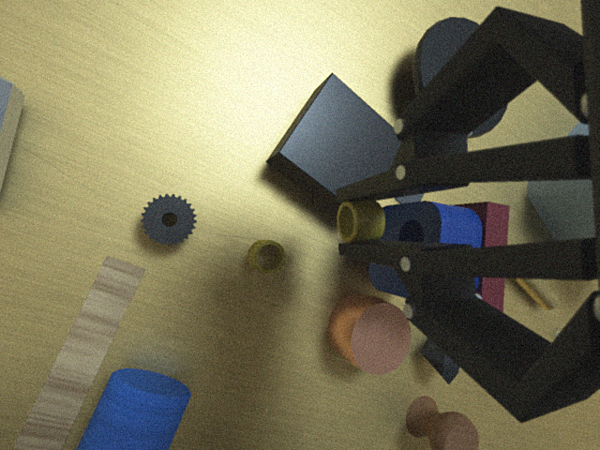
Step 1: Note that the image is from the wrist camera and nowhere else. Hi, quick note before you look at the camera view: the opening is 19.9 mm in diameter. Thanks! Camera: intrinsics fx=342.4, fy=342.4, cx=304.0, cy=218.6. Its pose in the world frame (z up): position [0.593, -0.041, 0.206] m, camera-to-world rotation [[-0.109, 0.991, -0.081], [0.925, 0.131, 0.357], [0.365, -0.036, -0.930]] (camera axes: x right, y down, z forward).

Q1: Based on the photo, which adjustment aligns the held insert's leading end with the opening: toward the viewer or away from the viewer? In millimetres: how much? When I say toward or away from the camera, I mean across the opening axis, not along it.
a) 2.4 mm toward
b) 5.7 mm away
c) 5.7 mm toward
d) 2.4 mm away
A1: d
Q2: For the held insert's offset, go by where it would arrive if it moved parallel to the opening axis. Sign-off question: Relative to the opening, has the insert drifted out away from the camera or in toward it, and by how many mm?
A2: In toward the camera, 2.4 mm
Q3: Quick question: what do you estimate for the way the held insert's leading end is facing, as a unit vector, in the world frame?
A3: [-0.17, 0.99, 0.00]
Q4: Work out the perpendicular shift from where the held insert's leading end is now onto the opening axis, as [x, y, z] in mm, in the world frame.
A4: [6.0, 0.0, -3.0]
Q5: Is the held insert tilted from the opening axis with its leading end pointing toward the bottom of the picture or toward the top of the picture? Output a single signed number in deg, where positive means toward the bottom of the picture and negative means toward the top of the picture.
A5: -9
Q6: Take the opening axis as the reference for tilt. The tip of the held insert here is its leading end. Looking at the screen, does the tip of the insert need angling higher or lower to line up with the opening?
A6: Lower
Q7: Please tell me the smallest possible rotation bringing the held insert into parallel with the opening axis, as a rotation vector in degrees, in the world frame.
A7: [0, 0, -10]
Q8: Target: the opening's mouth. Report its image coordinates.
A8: (410, 238)
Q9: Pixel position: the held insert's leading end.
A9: (373, 220)
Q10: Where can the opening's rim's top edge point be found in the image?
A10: (413, 219)
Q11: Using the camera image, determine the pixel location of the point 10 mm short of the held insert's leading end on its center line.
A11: (354, 221)
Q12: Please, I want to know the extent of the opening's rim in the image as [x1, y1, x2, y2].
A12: [398, 219, 423, 258]
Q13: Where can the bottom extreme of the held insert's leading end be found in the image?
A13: (373, 241)
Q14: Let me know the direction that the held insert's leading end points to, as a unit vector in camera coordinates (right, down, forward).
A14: [0.93, -0.03, 0.37]
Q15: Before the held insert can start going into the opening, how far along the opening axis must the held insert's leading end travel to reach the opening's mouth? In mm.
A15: 24.9 mm
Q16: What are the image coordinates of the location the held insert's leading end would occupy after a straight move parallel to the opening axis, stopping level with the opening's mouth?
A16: (415, 227)
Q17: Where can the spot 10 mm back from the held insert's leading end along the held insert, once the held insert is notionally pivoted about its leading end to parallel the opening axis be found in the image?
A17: (354, 217)
